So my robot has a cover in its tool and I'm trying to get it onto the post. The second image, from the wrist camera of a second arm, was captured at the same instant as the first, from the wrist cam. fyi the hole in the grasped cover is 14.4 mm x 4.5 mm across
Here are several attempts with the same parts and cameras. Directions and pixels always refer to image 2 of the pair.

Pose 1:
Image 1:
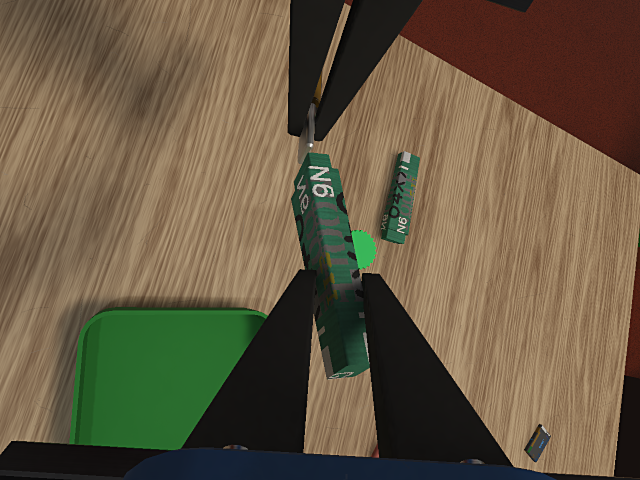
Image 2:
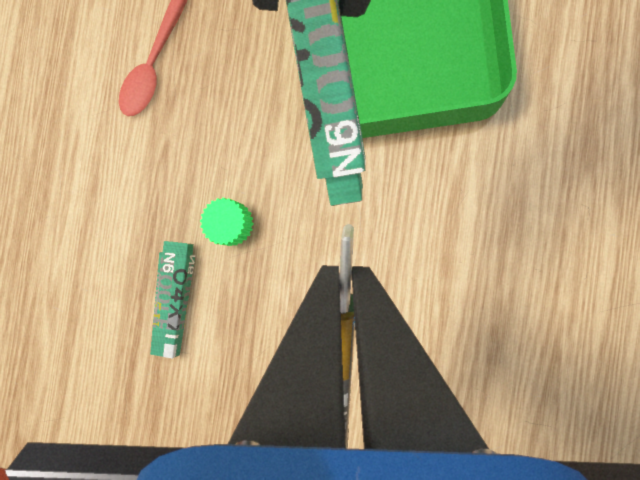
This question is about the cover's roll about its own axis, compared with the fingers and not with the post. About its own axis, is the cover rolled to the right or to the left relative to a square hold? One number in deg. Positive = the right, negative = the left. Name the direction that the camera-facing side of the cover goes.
-19

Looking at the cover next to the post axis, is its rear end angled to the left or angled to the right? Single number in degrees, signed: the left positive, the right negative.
12
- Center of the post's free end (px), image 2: (348,230)

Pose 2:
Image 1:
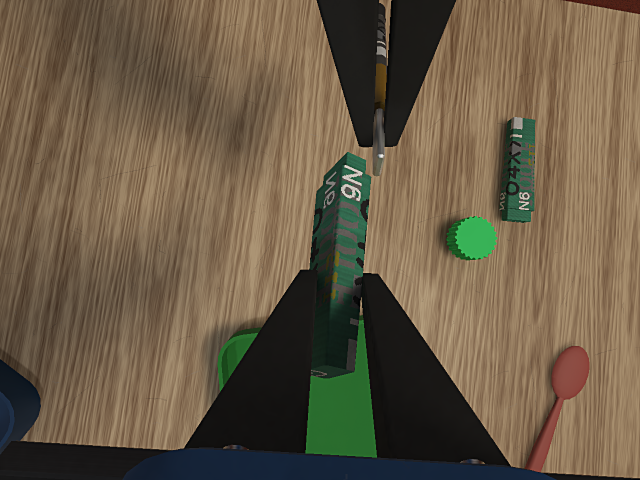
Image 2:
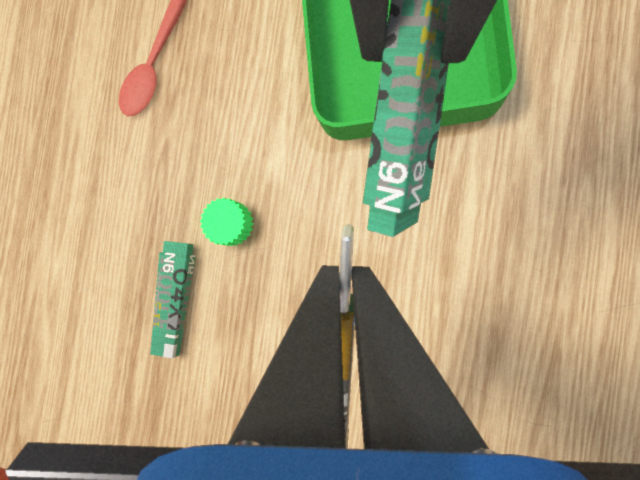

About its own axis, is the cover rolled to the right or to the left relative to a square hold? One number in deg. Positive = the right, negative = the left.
-27

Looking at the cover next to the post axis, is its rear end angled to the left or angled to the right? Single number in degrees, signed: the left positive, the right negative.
-3
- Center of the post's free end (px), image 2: (348,230)

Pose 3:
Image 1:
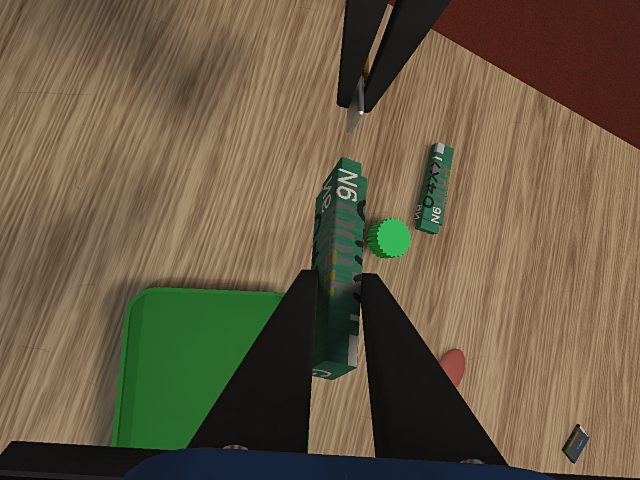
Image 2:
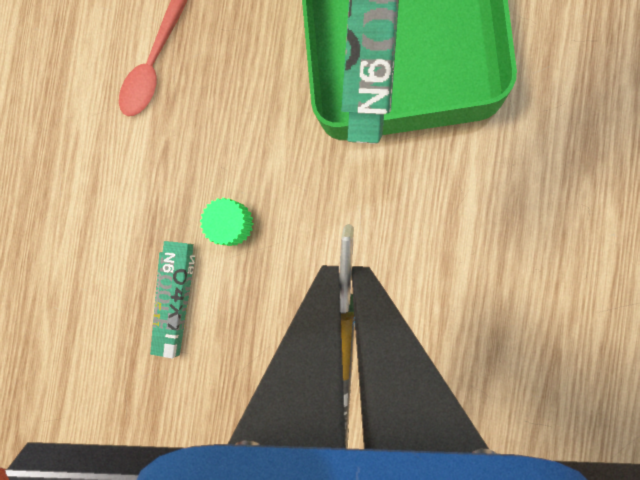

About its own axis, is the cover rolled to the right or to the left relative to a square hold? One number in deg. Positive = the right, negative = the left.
-22

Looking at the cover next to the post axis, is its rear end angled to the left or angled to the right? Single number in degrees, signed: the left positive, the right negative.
0
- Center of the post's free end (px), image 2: (348,230)

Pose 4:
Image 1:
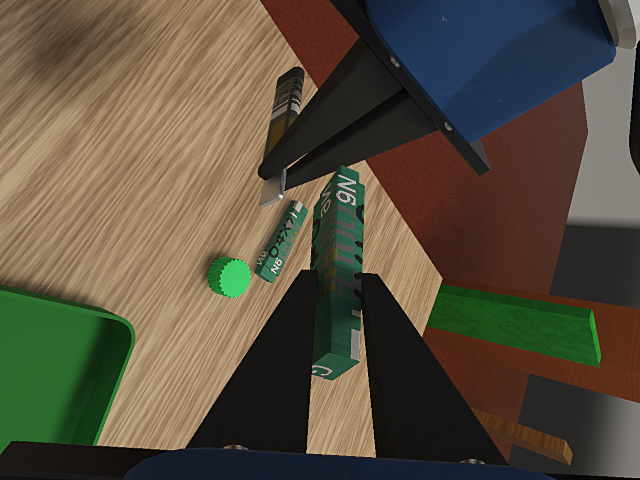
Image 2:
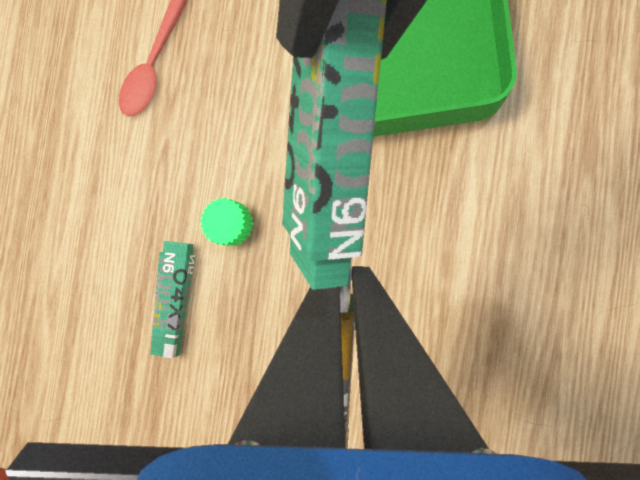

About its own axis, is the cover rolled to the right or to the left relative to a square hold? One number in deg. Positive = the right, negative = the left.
-24

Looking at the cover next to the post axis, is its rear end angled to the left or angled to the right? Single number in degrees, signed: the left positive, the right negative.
-3
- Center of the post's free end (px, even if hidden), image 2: (348,230)

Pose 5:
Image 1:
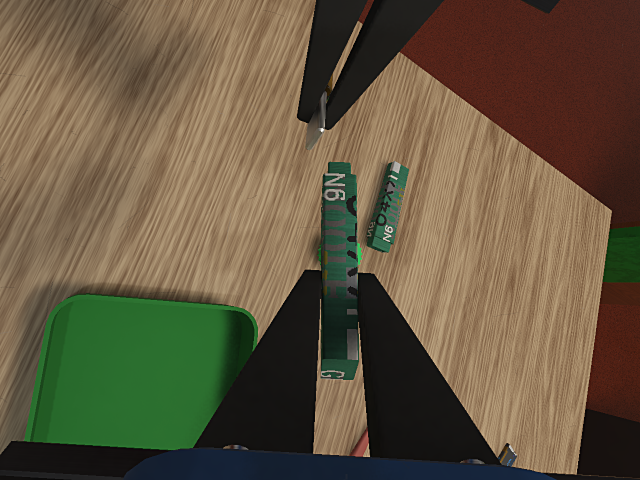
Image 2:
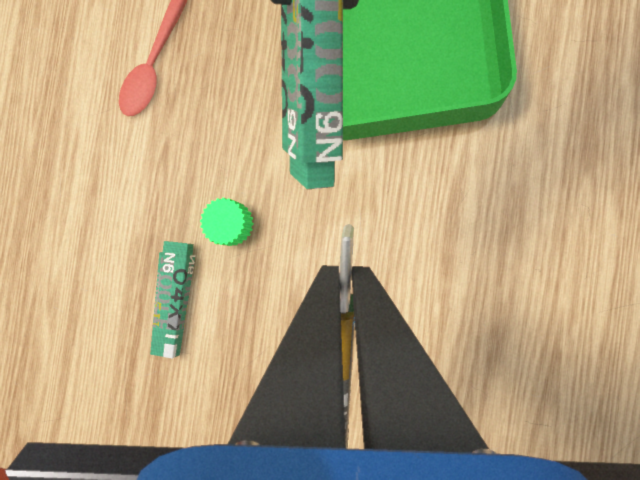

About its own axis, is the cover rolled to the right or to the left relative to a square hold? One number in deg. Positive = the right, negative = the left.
0

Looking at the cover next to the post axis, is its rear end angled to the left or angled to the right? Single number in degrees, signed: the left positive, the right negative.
1
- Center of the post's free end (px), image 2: (348,230)

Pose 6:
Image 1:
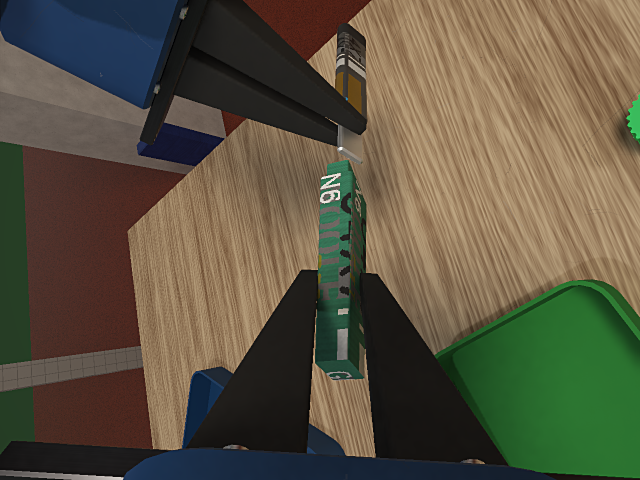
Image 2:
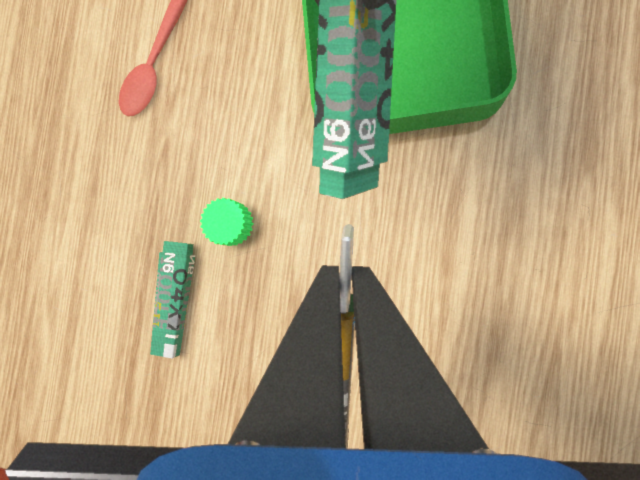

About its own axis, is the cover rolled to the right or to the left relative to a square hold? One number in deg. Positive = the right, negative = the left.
22

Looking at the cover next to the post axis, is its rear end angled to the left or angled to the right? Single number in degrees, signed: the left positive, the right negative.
0
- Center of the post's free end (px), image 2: (348,230)
